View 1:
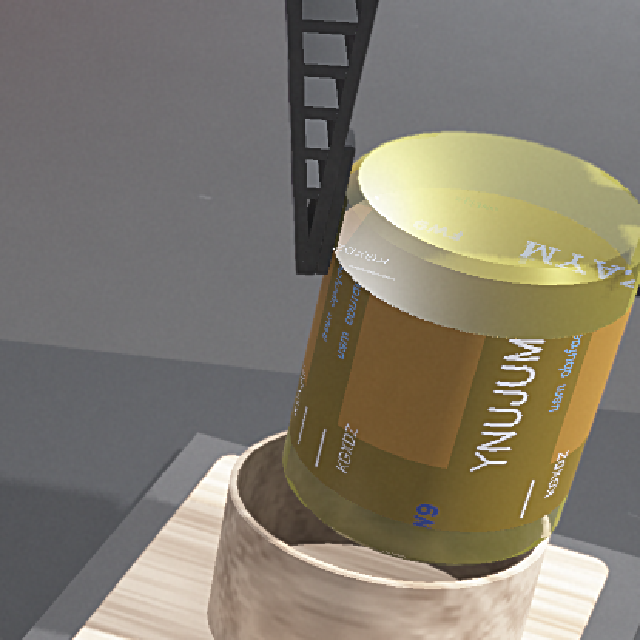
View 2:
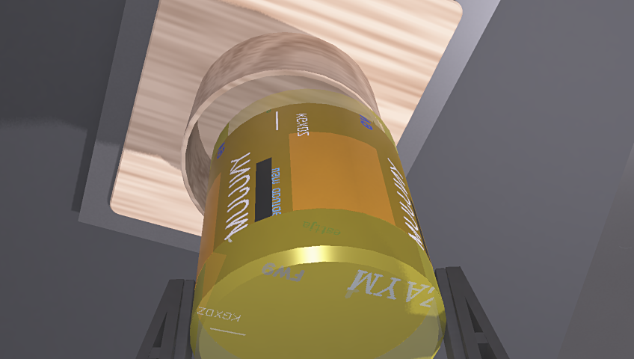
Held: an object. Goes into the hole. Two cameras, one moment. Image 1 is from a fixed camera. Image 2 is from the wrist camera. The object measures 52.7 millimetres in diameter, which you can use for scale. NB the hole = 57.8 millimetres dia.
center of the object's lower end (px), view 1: [418, 487]
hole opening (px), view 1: [388, 499]
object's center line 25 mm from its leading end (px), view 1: [449, 377]
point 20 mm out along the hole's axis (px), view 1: [408, 408]
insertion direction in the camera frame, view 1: [-0.04, 0.83, 0.55]
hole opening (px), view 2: [285, 168]
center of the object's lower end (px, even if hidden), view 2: [304, 167]
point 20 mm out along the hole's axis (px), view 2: [285, 207]
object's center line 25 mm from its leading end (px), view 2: [309, 225]
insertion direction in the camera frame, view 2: [-0.04, -0.53, 0.85]
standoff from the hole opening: 2.5 mm
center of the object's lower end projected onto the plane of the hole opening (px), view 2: [304, 162]
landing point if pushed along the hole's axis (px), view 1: [415, 498]

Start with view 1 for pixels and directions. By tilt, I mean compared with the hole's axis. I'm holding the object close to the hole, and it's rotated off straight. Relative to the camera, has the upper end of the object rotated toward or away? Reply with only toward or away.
toward

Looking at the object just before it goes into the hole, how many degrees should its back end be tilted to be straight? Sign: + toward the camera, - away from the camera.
-4.9°

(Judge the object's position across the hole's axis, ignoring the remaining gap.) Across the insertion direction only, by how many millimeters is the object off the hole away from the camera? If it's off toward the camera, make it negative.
+2.8 mm

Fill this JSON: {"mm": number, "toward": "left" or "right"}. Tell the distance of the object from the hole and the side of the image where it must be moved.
{"mm": 4.9, "toward": "left"}

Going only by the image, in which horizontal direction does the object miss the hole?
Rightward

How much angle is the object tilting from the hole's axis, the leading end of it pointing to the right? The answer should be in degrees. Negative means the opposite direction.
-2.4

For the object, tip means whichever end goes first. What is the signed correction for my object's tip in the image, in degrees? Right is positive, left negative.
2.4°
